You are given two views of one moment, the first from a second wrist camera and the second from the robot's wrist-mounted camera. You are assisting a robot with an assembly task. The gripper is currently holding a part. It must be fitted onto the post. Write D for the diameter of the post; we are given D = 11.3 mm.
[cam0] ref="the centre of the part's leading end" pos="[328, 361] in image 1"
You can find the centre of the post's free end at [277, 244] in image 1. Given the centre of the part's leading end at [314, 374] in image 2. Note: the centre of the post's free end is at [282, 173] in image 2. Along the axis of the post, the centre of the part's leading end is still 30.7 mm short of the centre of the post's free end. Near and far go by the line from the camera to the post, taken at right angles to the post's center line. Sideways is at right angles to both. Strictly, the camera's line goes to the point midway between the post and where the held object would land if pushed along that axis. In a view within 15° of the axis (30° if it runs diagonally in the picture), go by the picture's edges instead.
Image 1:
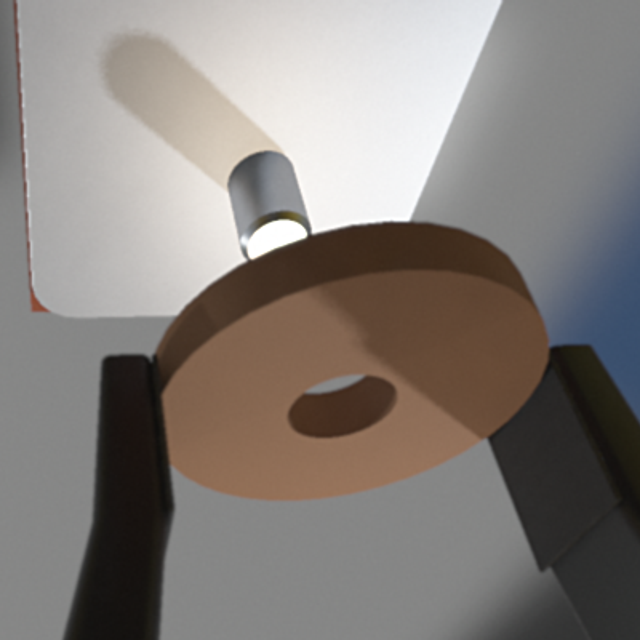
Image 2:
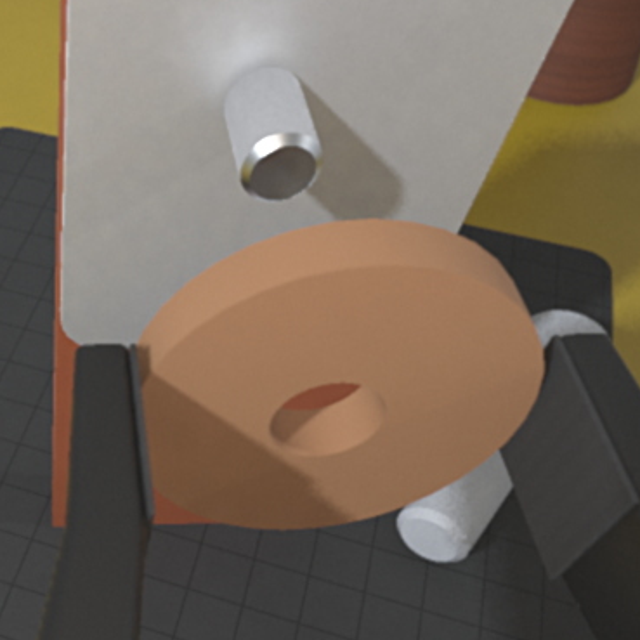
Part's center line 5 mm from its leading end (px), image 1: [337, 392]
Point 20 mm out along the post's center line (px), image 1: [300, 336]
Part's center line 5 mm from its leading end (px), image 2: [322, 405]
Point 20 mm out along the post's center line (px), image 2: [311, 275]
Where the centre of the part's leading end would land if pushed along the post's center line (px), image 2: [271, 212]
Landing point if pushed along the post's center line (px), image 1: [287, 210]
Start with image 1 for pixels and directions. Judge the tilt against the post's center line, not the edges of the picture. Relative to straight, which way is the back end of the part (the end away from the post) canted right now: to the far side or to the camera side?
Far side
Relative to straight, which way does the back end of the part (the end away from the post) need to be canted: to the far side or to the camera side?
Camera side
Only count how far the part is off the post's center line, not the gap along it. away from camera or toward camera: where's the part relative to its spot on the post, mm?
toward camera, 5.9 mm
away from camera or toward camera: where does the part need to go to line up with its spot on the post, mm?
away from camera, 5.9 mm
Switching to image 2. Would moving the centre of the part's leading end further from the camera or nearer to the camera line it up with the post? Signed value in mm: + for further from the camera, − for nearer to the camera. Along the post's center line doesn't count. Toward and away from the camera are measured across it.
-5.9
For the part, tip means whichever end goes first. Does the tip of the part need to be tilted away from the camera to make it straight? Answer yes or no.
no
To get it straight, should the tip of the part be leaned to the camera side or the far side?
Lean it 3.0° to the camera side.
